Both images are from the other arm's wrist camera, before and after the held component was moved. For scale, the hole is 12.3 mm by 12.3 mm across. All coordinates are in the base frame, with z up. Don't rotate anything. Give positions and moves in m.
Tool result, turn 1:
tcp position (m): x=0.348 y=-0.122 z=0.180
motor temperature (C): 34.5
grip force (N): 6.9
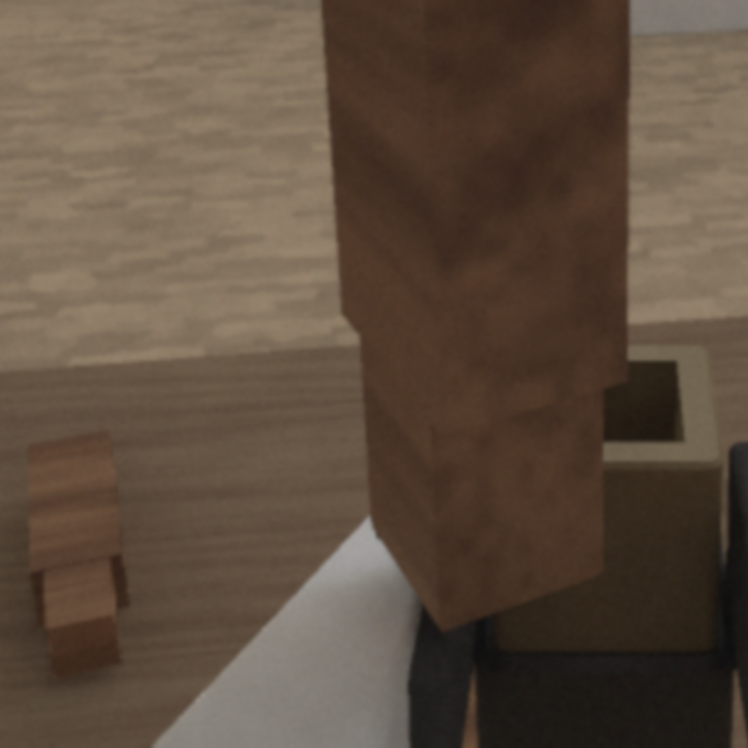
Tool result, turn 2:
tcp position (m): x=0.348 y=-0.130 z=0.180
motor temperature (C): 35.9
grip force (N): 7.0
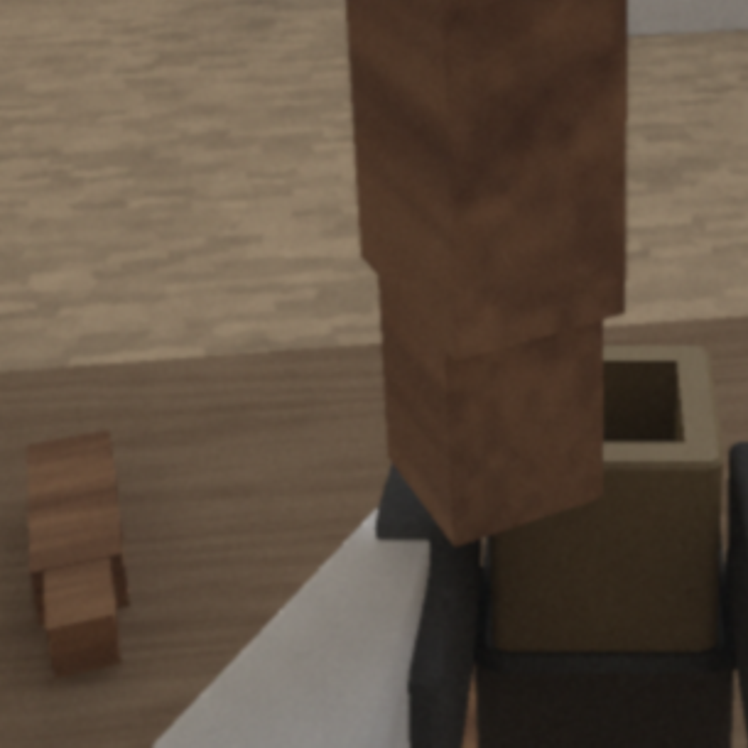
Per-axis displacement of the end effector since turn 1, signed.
x=0.000 y=-0.008 z=0.000
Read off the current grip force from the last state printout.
7.0 N
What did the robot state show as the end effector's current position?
x=0.348 y=-0.130 z=0.180
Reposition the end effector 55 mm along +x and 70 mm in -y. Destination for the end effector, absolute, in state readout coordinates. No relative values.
x=0.403 y=-0.200 z=0.180
